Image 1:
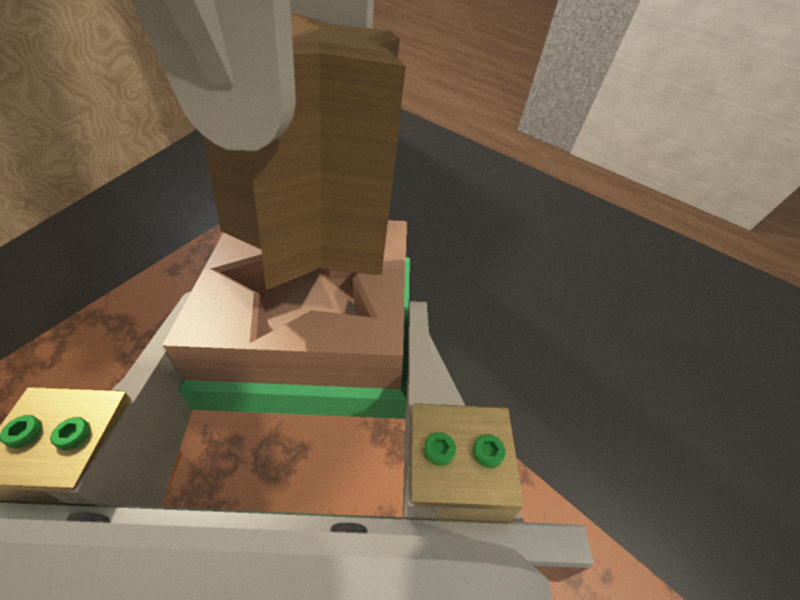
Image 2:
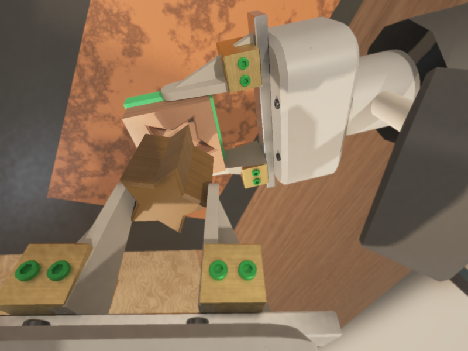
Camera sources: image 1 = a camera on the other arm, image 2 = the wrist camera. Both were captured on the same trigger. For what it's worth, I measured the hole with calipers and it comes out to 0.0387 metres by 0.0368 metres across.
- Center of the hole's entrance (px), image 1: (304, 273)
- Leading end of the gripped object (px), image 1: (311, 243)
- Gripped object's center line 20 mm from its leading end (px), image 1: (309, 152)
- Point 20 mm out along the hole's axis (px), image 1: (291, 198)
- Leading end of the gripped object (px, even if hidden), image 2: (178, 153)
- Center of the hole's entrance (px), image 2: (180, 147)
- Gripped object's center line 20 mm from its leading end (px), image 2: (171, 176)
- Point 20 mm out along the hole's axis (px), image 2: (179, 170)
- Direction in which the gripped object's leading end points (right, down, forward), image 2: [-0.04, -0.60, 0.80]
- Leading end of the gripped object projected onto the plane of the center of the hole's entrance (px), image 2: (178, 144)
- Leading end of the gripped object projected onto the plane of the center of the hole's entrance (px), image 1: (316, 273)
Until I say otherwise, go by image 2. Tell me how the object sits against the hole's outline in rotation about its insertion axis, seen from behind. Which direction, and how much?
Counterclockwise, 3 degrees
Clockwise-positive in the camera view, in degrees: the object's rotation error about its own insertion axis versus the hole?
-3°
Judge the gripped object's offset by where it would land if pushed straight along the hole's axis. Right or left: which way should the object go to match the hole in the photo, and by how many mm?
Right, 0.9 mm
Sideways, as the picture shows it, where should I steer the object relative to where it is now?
Further right
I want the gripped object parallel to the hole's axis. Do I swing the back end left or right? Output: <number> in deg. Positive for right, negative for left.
7
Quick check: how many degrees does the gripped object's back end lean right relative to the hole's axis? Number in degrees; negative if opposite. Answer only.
-7
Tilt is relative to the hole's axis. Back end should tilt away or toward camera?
away
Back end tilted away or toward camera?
toward
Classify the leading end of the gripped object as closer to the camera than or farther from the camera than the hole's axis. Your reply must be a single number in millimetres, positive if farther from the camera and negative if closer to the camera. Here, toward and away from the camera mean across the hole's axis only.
-2.5
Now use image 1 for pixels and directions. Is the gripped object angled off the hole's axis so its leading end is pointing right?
No
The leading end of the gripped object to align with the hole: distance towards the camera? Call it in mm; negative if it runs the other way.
-0.8
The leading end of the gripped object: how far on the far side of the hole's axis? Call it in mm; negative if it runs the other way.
-0.8
